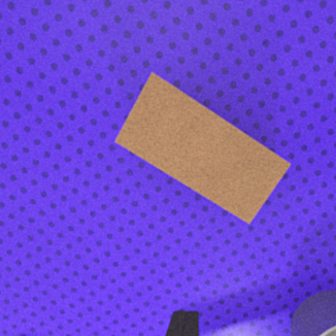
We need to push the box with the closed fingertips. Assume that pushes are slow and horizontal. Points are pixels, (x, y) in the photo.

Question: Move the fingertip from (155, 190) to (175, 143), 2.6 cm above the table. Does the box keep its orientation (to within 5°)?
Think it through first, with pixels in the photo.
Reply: In the photo, it goes mostly up.
The center of mass is at (204, 151).
The push's line passes left of the center of mass.
Pushing up, left of the center of mass, turns it clockwise.
Answer: No.
